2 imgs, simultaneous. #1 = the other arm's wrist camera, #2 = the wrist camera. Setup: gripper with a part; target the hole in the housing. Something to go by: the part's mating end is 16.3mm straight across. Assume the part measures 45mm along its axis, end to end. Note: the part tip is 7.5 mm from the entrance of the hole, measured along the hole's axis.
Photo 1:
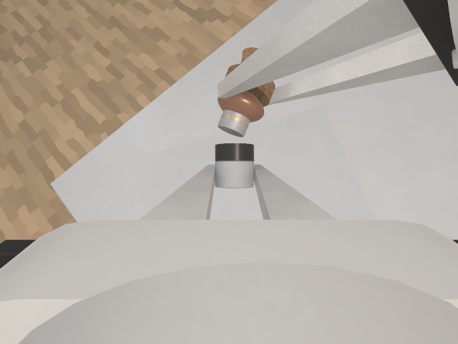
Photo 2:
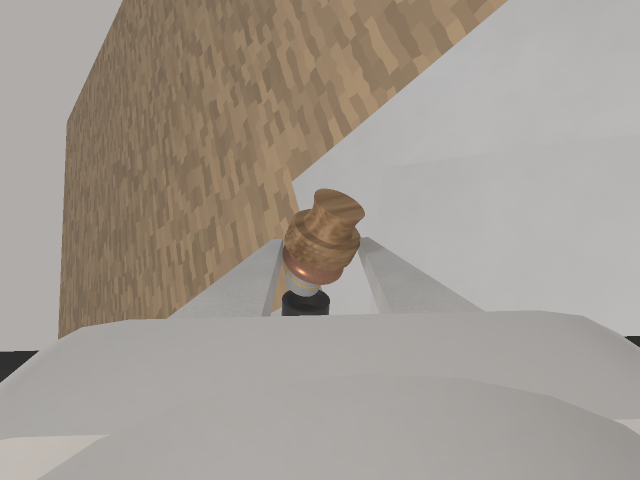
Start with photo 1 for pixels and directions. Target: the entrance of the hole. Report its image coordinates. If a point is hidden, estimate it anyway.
(234, 145)

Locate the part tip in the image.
(230, 131)

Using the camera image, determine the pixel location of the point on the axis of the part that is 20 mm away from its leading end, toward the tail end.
(243, 99)

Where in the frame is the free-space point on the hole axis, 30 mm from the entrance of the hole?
(234, 92)

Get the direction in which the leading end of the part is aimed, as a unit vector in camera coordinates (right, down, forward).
[-0.37, 0.93, -0.02]

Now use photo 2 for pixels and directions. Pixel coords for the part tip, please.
(301, 283)

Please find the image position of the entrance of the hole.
(306, 299)

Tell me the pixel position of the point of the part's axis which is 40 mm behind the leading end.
(335, 213)

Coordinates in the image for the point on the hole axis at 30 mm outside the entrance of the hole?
(309, 239)

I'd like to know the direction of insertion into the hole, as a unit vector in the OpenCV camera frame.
[-0.07, 0.93, 0.36]

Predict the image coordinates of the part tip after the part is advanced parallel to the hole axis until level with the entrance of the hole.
(300, 298)

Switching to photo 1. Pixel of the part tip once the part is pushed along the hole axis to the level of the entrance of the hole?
(230, 144)

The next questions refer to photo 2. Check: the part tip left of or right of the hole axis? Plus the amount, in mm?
left, 2.5 mm

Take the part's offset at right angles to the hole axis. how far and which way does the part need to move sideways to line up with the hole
2.5 mm right

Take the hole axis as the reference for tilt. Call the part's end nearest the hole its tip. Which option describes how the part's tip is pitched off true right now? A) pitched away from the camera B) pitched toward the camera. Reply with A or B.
A

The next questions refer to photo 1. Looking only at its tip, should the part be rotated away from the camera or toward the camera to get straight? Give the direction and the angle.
Away from the camera, 2.8°
